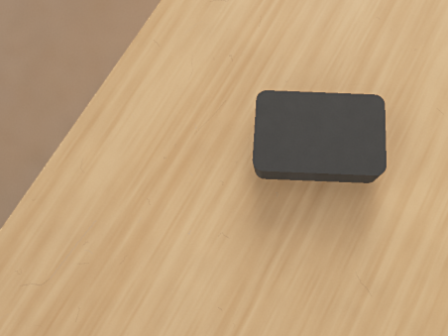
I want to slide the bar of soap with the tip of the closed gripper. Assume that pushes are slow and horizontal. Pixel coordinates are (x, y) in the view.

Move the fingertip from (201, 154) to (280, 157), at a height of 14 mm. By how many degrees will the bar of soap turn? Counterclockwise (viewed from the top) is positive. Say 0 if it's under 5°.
11

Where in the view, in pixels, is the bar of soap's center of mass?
(318, 137)

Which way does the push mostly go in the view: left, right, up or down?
right
